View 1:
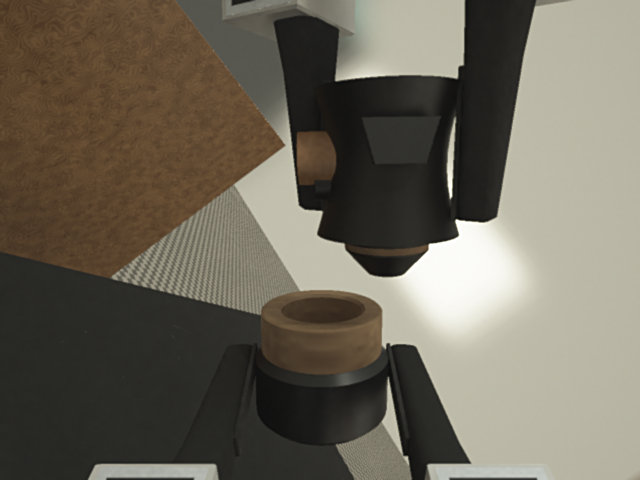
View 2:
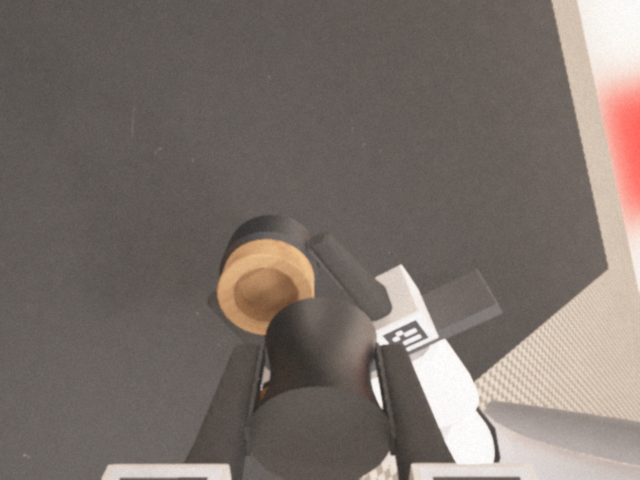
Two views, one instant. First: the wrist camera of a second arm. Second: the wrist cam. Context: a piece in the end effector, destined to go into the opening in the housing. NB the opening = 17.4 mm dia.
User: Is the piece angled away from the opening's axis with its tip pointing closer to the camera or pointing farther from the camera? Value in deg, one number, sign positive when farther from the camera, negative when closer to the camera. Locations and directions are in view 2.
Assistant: -1.0

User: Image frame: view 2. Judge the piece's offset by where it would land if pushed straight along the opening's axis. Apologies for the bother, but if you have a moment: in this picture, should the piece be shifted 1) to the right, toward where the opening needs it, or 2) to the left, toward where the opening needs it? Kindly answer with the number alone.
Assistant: 2

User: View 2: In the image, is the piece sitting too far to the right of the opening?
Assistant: Yes

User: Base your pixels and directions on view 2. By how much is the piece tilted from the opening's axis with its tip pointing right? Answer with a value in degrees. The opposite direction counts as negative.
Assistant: 0.6
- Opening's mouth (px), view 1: (321, 307)
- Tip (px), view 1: (386, 272)
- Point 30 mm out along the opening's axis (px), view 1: (321, 165)
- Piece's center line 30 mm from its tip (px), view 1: (387, 109)
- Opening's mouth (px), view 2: (265, 297)
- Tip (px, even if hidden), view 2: (321, 322)
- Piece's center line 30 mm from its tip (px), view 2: (319, 423)
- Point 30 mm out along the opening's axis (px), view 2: (249, 379)
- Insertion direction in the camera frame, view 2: [0.00, -0.45, 0.89]
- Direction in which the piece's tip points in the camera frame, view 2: [0.01, -0.46, 0.89]
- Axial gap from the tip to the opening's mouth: 0.0100 m
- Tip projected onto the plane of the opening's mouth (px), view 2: (321, 299)
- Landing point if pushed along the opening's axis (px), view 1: (384, 321)
